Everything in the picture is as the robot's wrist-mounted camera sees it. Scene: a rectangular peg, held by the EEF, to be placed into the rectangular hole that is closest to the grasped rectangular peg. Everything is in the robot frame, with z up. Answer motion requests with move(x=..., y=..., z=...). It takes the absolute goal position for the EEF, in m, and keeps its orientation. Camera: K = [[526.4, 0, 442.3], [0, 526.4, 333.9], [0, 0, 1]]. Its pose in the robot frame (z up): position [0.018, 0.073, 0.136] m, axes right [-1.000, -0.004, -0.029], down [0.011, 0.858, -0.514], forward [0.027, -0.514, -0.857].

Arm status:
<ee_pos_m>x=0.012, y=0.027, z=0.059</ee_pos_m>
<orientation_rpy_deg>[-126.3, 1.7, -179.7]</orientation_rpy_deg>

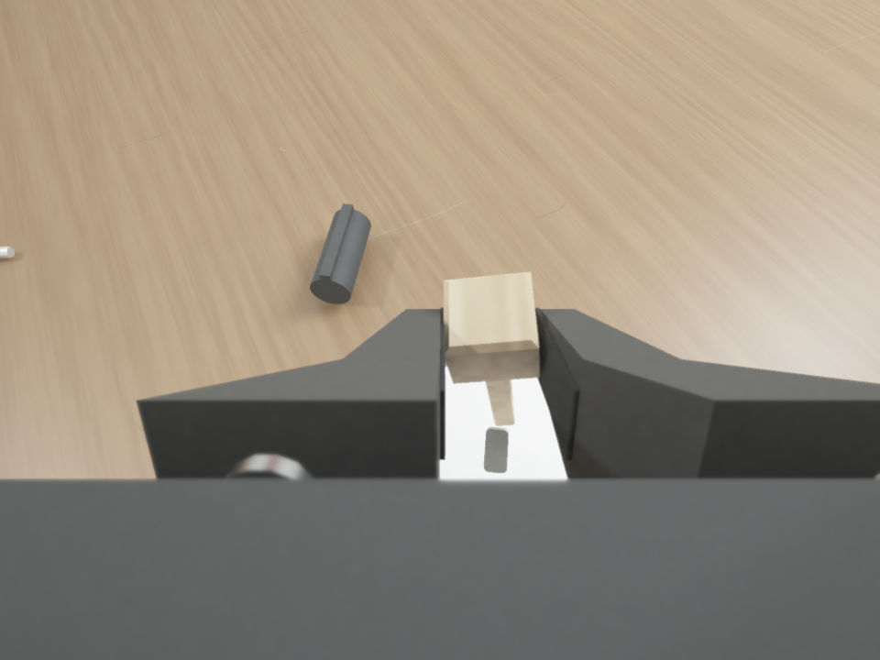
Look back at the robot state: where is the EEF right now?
x=0.012, y=0.027, z=0.059
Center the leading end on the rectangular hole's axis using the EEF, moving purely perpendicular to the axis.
move(x=0.012, y=0.030, z=0.059)
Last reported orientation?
[-126.3, 1.7, -179.7]
